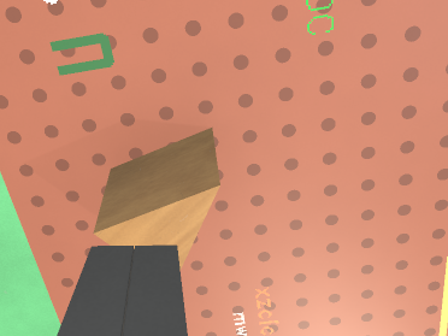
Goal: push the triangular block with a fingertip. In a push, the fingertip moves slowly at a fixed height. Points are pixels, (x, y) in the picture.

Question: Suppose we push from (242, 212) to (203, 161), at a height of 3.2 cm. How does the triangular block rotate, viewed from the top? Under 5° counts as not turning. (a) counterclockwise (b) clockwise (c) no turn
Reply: a

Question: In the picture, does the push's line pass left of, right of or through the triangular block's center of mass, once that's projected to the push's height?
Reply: Right of it

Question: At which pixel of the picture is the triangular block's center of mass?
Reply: (163, 201)

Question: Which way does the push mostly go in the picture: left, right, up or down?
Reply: up
